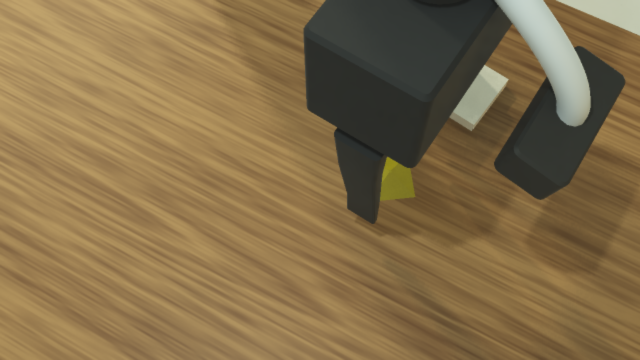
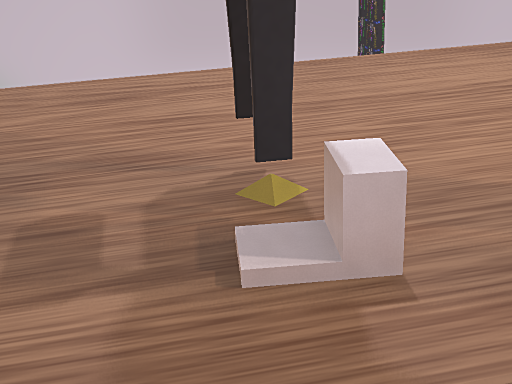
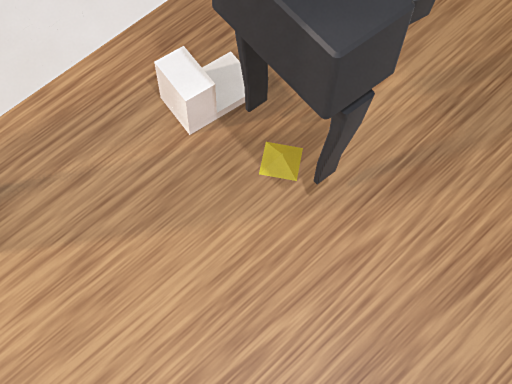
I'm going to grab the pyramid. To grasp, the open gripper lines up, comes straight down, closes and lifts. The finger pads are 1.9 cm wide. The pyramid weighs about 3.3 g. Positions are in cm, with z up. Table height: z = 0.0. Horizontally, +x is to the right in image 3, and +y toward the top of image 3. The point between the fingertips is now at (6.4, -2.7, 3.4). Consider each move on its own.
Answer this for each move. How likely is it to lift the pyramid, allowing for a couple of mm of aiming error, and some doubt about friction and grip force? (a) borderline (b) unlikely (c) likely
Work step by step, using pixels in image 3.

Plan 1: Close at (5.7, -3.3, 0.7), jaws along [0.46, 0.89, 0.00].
Open fingertips: (257, 199) and (299, 125)
Their height above the table: 0.7 cm
Way in: clear.
The fingers overlap it by 0.4 cm from their tips.
They meet a corner or a slope.
That's too steep for friction to hold.
Answer: b

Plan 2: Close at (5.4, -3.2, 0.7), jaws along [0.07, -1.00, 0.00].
Open fingertips: (271, 121) and (280, 204)
Their height above the table: 0.7 cm
Way in: clear.
The fingers overlap it by 0.4 cm from their tips.
They meet a corner or a slope.
That's too steep for friction to hold.
Answer: b
